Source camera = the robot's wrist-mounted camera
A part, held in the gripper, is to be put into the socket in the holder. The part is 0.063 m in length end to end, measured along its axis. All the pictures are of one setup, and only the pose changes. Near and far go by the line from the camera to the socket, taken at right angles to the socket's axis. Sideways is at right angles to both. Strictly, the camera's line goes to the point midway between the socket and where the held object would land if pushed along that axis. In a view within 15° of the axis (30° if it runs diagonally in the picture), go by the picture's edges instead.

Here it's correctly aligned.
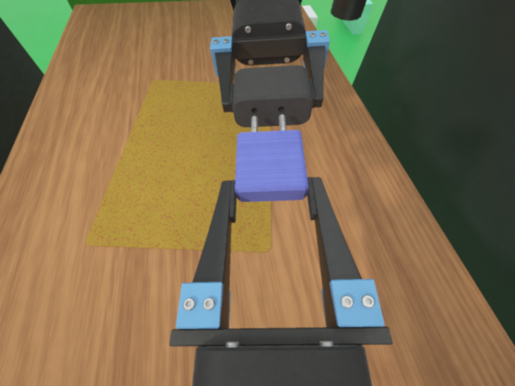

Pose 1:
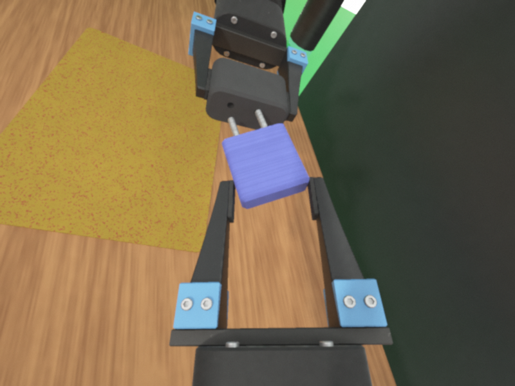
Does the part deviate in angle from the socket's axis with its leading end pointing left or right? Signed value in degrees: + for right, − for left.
-18

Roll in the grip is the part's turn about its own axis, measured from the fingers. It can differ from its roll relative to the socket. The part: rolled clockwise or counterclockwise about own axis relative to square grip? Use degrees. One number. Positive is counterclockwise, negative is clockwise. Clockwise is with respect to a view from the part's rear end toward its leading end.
-1
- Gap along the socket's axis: 6.1 mm

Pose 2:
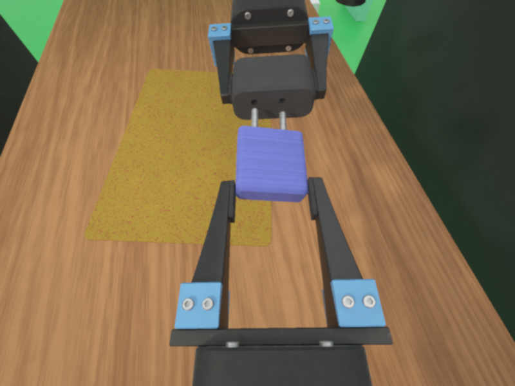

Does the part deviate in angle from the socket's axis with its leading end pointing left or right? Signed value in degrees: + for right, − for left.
0

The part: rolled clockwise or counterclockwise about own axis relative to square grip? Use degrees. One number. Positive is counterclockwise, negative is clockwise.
-12
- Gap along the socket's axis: 7.1 mm

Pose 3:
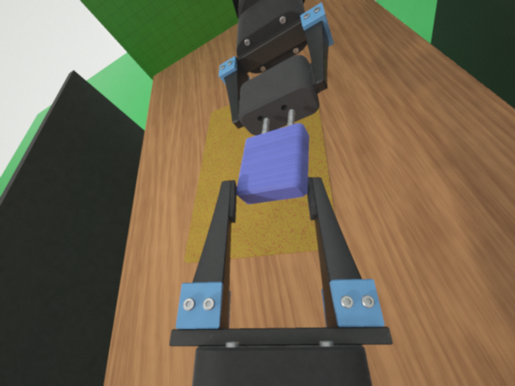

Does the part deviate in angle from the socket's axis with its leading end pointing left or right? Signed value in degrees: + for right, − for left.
8

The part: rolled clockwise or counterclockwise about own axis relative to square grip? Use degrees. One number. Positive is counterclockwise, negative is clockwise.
27
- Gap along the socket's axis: 6.1 mm

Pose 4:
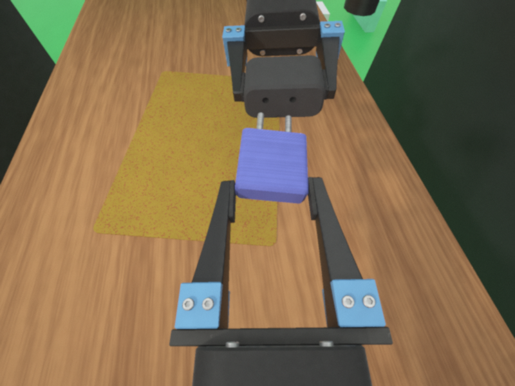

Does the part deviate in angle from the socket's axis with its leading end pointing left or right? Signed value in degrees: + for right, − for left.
2

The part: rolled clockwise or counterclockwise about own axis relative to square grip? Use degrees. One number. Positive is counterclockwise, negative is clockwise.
-7
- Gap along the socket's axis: 11.7 mm

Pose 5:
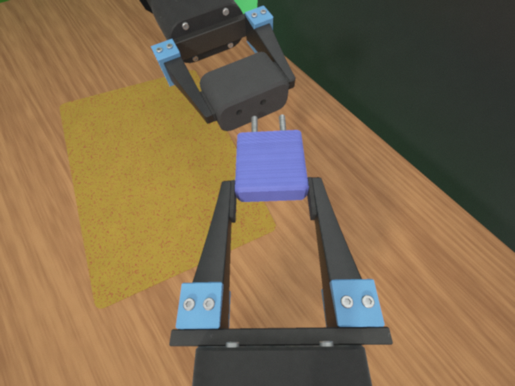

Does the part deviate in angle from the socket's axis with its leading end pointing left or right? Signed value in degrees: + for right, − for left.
21

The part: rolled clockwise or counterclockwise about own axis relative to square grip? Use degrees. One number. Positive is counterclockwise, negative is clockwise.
0
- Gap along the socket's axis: 13.3 mm

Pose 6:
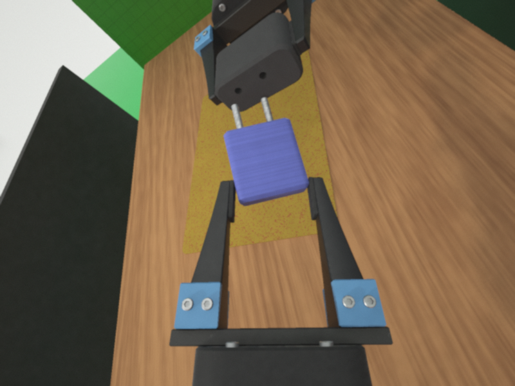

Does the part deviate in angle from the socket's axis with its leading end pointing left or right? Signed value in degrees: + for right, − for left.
-11

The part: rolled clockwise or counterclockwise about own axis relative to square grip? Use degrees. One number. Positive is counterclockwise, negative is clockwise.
-2
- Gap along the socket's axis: 10.6 mm

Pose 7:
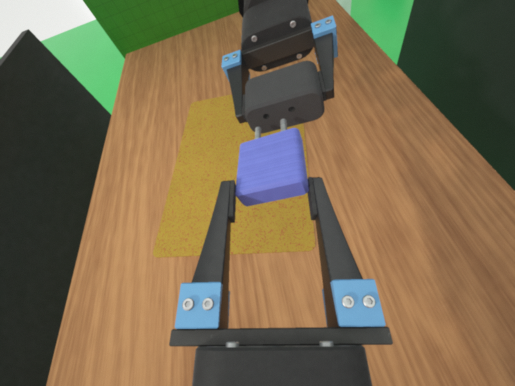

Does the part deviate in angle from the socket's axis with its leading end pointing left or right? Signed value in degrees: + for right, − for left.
1

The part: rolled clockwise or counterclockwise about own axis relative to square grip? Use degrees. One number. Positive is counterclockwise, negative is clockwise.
19
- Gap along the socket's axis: 7.9 mm
